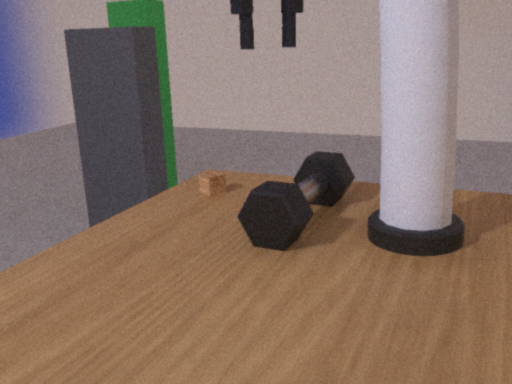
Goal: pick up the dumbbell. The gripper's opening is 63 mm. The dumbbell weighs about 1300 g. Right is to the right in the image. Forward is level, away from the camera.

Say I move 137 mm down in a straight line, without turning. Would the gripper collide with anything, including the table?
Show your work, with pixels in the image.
Path of the gripper's tip: (268, 48) to (271, 143)
Height above the table: 175 mm to 38 mm
Nothing is in the way.
Answer: No
